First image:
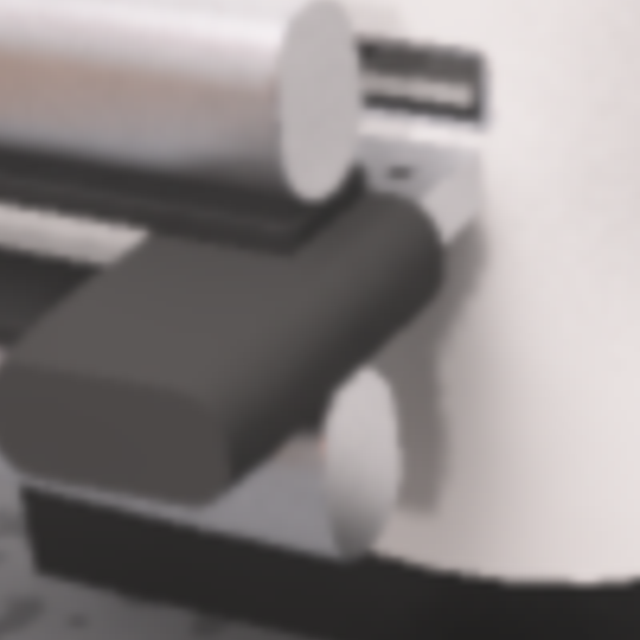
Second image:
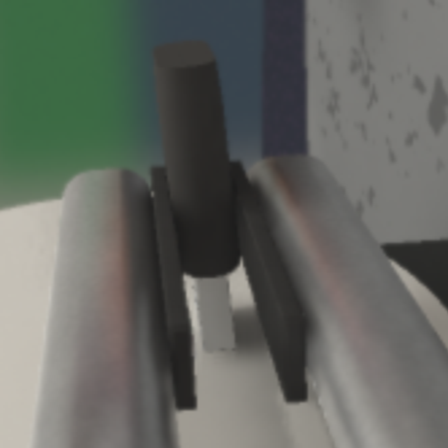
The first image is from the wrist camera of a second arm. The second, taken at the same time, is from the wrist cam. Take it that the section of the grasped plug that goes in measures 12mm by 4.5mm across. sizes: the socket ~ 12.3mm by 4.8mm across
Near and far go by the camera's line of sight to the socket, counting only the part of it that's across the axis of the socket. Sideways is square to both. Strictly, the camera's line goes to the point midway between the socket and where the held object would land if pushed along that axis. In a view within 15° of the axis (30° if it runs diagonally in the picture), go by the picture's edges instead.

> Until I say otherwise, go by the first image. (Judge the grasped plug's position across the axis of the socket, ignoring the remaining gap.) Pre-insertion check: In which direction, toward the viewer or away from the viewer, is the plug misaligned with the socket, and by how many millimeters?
Away from the viewer, 4.3 mm
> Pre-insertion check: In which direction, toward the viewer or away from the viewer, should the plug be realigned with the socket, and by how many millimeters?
Toward the viewer, 4.3 mm
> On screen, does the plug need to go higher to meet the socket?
Yes
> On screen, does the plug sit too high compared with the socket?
No
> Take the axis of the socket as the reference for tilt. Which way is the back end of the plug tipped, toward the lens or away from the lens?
Toward the lens
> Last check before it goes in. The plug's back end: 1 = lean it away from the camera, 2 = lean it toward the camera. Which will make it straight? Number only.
1
